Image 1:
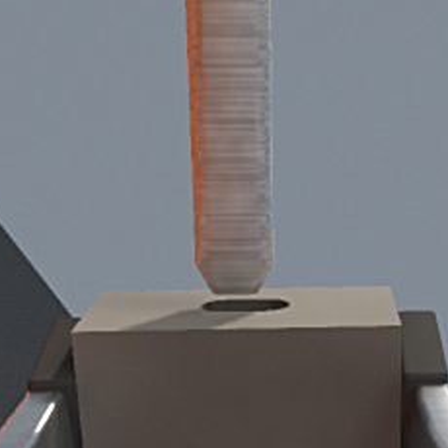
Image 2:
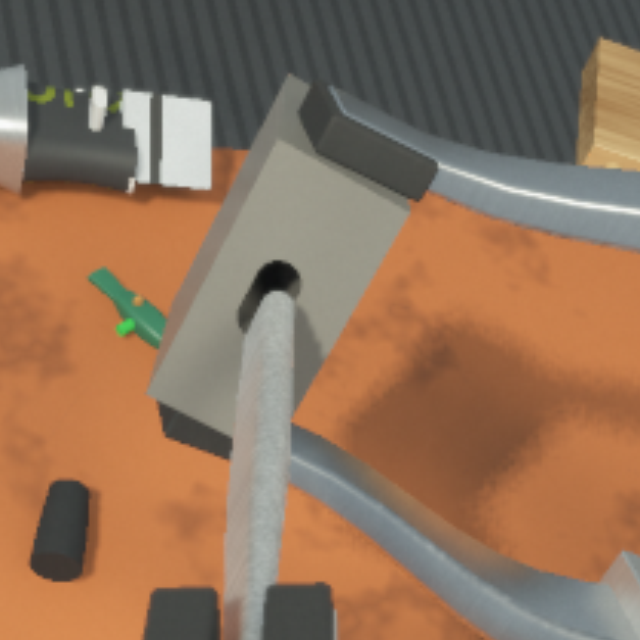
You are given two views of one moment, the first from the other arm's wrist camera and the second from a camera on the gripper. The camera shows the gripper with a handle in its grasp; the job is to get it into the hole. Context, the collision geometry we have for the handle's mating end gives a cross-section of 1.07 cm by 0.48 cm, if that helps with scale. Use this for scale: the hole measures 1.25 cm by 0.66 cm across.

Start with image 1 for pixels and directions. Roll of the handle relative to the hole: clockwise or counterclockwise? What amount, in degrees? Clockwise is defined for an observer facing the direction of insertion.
counterclockwise, 3°

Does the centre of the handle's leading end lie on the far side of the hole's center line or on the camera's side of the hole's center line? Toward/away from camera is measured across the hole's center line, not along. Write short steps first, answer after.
Image 1: leading end at [235, 292], hole at [245, 305]
Image 2: leading end at [269, 316], hole at [269, 300]
Let g be the gap along the axis, d the offset away from image 1's camera, and s the offset to the right in image 1
s ≈ -1.3 mm
In image 1 it looks 1.9 mm out along the axis: 0.97 g + 0.26 d = 1.9
In image 2 it looks 0.4 mm across the axis (right is positive): -0.97 d + 0.26 s = 0.4
Solving: g = 2.2 mm, d = -0.8 mm
Answer: camera's side

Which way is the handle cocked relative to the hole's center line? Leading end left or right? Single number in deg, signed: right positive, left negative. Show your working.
Leading end at [235, 292]
30 mm back along its center line: [229, 64]
If it were straight, that would be at [224, 64]
The difference has a component of 5.4 px right
At about 7.84 px/mm, that's 5.4 / 7.84 = 0.7 mm
Its back end leans asin(0.7 / 30) = 1° that way, so its leading end points left
Answer: -1

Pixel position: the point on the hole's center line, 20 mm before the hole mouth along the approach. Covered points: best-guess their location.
[238, 159]

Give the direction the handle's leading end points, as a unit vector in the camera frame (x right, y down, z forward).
[-0.01, 0.94, 0.35]

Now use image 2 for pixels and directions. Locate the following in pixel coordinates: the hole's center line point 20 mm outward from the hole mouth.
[261, 353]

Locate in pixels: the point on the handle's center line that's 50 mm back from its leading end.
[259, 464]

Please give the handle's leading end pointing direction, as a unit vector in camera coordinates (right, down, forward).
[-0.04, -0.54, 0.84]

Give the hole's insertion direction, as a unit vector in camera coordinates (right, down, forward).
[-0.01, -0.55, 0.84]

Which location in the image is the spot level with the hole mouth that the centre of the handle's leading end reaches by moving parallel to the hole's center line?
[270, 310]

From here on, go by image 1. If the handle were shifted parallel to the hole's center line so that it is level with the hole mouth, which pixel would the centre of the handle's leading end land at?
[235, 307]
